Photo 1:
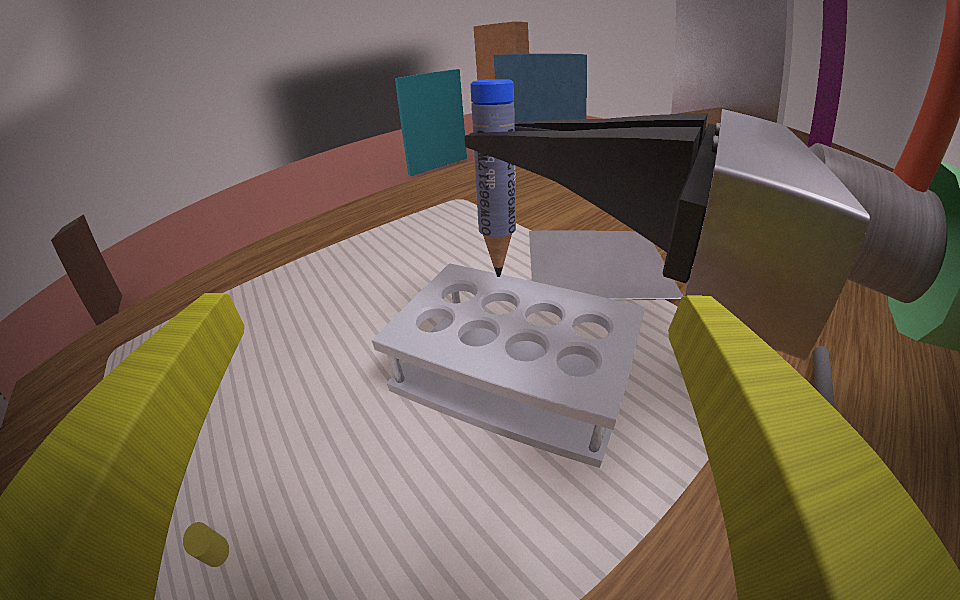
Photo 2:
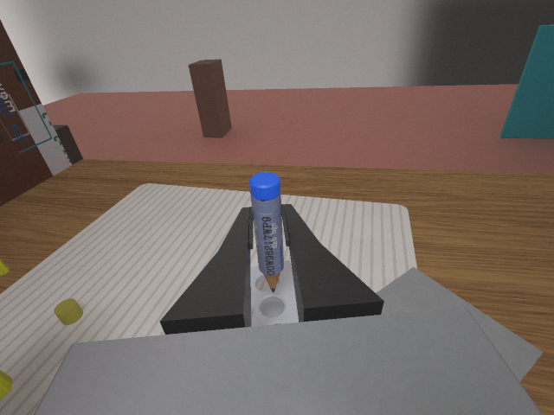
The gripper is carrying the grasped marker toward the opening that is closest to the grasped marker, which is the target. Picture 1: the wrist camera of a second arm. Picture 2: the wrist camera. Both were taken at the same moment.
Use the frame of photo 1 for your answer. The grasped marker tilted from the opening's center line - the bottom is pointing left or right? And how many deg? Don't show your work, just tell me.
Left, 1 deg
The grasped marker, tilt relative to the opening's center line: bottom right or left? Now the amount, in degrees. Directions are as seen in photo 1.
Left, 1 deg
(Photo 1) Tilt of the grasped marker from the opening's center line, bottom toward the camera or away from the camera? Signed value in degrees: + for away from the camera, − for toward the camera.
-1
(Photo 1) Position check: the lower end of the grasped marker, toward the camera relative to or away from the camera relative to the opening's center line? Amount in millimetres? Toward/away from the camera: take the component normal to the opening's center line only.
Away, 2.4 mm
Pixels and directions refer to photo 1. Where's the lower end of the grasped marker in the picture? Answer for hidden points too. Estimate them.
(498, 276)
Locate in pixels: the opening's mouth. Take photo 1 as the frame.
(499, 301)
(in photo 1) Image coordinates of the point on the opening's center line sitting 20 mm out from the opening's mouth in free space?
(497, 268)
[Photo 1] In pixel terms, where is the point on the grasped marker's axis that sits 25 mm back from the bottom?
(497, 231)
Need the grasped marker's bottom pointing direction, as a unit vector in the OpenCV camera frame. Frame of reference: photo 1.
[0.04, 0.81, 0.58]
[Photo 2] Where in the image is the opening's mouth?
(271, 305)
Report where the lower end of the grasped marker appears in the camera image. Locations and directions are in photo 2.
(273, 291)
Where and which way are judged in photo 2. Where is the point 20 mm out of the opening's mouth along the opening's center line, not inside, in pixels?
(269, 287)
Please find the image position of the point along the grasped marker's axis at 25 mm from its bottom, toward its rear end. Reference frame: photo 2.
(271, 267)
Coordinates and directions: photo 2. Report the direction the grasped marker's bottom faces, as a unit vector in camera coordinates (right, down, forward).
[0.04, 0.83, 0.56]
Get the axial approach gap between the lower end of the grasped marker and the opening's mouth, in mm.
14.0 mm
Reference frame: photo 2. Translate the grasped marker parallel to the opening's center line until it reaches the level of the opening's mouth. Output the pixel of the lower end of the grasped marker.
(274, 304)
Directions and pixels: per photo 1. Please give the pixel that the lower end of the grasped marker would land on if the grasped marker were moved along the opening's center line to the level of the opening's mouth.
(499, 298)
